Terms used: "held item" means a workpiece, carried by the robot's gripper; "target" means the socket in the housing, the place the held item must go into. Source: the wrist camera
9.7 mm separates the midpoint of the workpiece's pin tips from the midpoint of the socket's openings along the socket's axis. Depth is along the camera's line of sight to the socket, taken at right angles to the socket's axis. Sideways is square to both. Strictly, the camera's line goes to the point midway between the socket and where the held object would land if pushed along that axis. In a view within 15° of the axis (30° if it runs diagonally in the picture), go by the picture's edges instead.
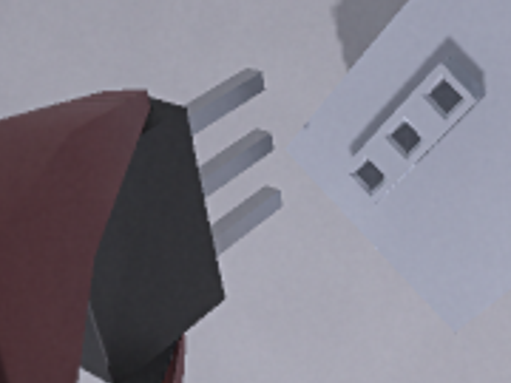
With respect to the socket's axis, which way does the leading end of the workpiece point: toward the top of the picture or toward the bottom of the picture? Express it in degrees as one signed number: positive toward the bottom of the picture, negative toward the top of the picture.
-1
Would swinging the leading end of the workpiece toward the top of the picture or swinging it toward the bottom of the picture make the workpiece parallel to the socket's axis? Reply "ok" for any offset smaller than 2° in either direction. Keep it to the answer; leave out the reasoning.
ok
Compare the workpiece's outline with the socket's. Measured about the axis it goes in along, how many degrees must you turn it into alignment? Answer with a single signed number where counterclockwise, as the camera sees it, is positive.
-40 degrees
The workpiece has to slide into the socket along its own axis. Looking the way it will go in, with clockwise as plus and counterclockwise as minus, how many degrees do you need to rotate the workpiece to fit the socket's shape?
+40°
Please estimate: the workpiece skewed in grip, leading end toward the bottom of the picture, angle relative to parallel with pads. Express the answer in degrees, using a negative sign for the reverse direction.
-5
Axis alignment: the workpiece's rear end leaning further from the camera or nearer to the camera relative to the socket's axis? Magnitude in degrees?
Further, 7°
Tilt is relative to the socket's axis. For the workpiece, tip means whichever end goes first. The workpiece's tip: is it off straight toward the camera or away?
Toward, by 7°.
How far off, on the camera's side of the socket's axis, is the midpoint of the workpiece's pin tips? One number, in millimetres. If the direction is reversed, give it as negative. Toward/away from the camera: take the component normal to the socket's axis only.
-18
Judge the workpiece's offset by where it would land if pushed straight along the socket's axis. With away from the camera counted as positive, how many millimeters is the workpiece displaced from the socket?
18 mm
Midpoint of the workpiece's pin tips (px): (265,139)
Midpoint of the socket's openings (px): (404,138)
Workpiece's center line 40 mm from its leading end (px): (99,254)
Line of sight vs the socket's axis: 38°
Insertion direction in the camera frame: [0.46, -0.45, 0.76]
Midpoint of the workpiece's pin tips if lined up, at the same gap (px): (375,160)
